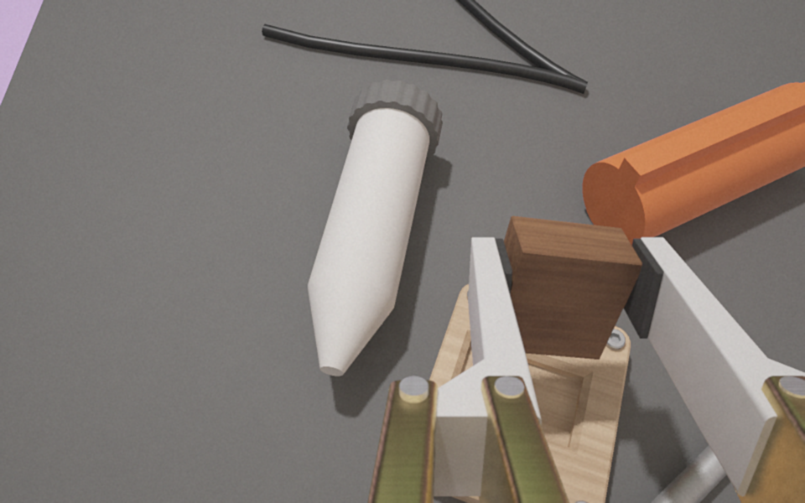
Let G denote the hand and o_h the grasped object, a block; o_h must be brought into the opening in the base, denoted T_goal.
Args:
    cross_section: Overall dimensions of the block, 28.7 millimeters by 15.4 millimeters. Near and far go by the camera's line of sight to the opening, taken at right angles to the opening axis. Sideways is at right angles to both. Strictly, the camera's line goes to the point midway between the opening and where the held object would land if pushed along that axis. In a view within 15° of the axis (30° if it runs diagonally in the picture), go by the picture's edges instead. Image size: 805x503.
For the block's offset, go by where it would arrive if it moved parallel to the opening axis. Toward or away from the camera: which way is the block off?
Away from the camera
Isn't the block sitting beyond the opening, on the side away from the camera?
Yes
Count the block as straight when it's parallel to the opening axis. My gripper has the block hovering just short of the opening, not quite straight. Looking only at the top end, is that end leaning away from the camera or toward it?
Away from the camera.
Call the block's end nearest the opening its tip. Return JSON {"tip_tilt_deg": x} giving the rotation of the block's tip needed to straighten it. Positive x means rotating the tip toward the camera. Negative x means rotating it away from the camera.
{"tip_tilt_deg": -23.3}
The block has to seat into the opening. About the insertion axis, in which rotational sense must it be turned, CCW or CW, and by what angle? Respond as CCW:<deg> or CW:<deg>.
CW:19.5
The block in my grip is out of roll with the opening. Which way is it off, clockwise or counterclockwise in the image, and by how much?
Counterclockwise, by 19.5°.
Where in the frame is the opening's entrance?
(519, 388)
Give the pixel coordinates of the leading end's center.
(539, 335)
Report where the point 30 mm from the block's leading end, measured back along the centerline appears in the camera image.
(573, 243)
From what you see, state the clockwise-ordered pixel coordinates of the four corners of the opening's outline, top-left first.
(471, 337), (585, 374), (571, 445), (450, 403)
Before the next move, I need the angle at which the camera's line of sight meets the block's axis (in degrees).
51.3°
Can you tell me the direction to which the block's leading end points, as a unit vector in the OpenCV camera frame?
[-0.15, 0.81, 0.57]
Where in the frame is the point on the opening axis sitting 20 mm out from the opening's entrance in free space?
(533, 362)
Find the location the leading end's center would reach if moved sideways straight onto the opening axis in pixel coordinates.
(534, 360)
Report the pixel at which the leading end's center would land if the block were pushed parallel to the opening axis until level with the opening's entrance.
(523, 365)
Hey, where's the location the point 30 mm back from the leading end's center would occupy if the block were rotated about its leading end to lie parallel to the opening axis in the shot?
(567, 280)
